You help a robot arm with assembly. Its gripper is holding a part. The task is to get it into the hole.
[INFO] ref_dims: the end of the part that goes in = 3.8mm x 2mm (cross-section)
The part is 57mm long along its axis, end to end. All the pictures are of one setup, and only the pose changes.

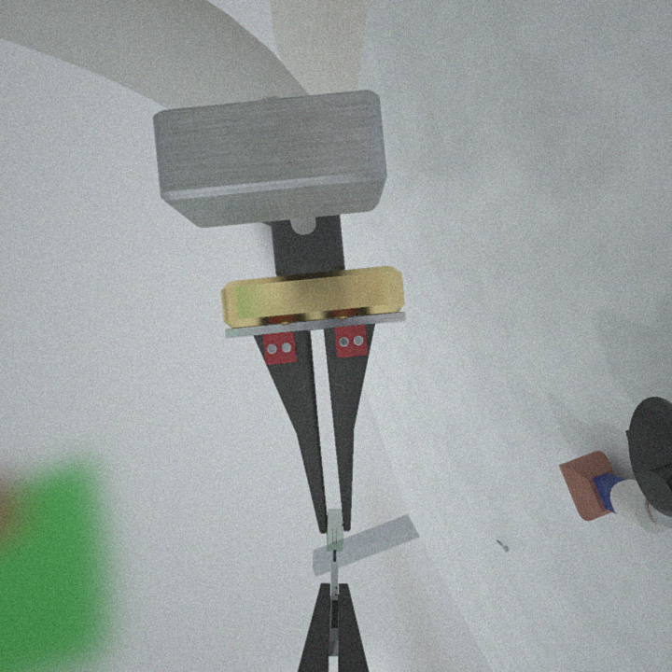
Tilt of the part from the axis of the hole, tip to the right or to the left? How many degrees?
0°
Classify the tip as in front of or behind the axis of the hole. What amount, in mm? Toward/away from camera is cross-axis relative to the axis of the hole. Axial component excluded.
0.0 mm
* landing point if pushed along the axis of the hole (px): (334, 541)
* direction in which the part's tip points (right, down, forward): [0.00, 0.01, 1.00]

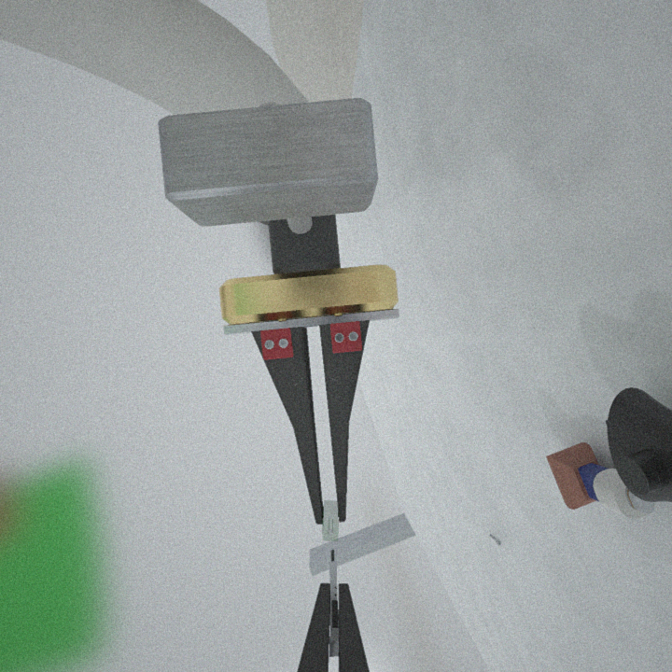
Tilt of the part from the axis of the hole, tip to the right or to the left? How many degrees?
left, 1°
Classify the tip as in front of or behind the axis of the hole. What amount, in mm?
behind, 2.2 mm
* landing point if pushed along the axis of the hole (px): (332, 535)
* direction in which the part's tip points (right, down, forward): [-0.02, 0.01, 1.00]

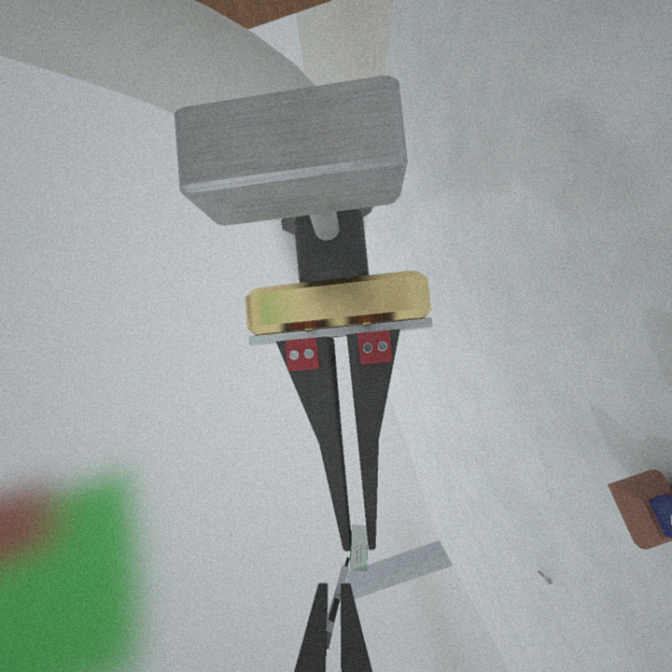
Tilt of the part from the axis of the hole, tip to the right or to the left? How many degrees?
right, 6°
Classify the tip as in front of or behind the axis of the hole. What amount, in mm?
behind, 0.5 mm
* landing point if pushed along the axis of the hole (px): (347, 559)
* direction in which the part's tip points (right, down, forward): [0.18, 0.12, 0.98]

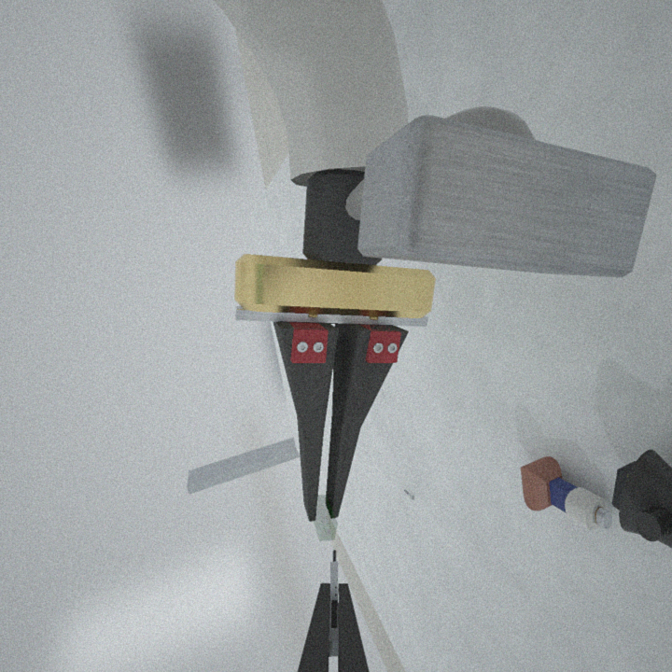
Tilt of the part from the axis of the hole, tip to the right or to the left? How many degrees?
right, 12°
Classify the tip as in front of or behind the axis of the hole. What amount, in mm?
in front, 1.6 mm
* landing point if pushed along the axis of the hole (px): (326, 530)
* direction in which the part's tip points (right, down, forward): [0.00, 0.01, 1.00]

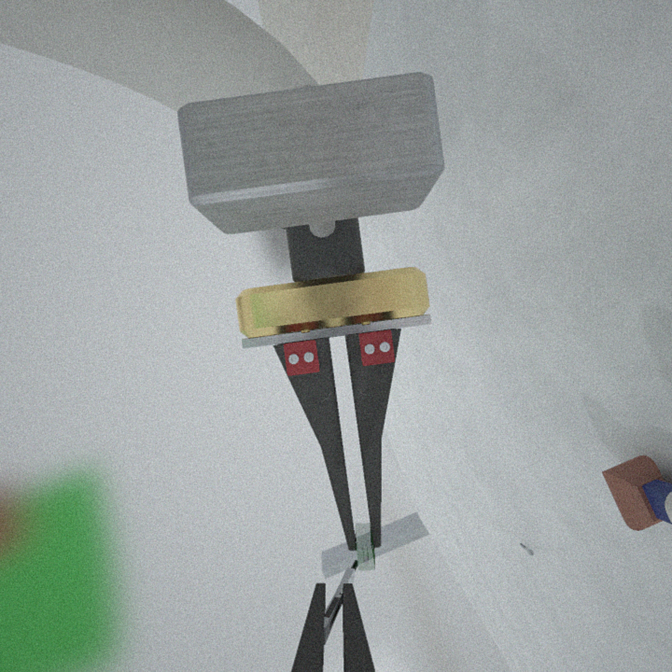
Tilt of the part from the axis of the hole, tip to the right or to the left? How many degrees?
right, 16°
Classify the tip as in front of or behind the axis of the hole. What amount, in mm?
behind, 0.2 mm
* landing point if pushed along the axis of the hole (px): (356, 561)
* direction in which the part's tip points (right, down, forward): [0.29, 0.16, 0.94]

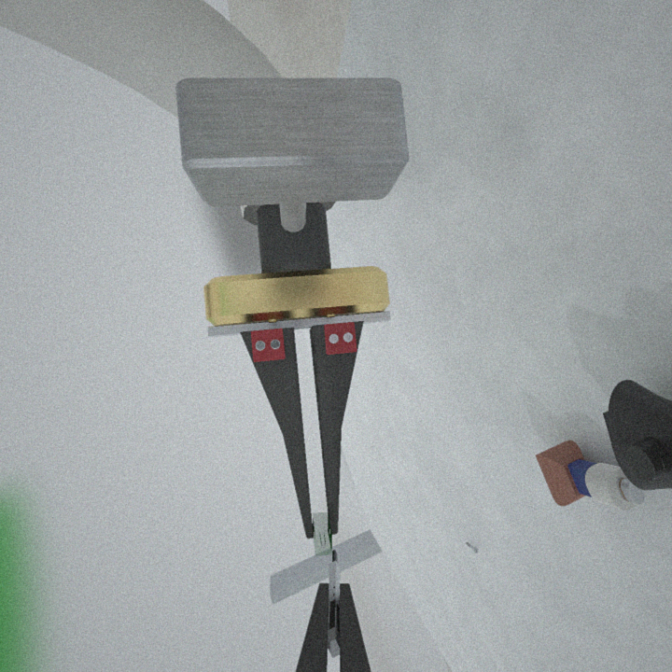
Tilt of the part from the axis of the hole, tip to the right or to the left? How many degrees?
right, 7°
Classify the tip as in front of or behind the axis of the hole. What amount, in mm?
behind, 2.8 mm
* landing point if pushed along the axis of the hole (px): (333, 547)
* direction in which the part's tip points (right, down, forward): [0.00, 0.01, 1.00]

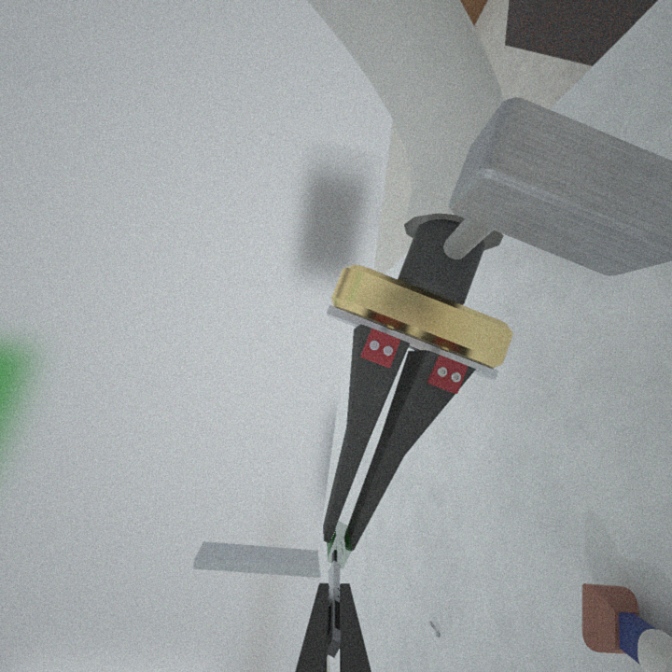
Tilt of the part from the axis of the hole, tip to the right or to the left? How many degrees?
right, 3°
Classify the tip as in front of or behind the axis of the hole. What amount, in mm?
in front, 2.3 mm
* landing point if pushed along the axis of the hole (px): (334, 552)
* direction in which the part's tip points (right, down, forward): [0.00, 0.01, 1.00]

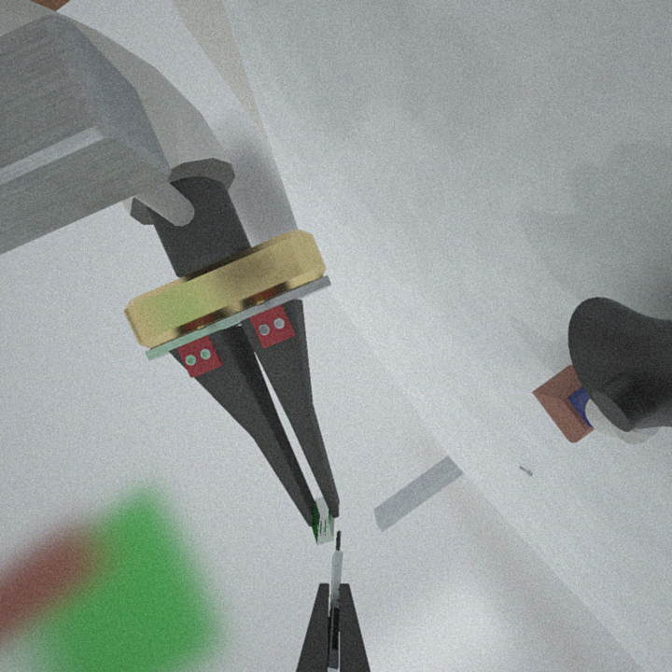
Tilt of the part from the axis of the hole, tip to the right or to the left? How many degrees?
right, 2°
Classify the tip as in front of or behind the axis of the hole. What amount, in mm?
in front, 2.7 mm
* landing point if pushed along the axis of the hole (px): (338, 529)
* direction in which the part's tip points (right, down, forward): [0.06, -0.39, 0.92]
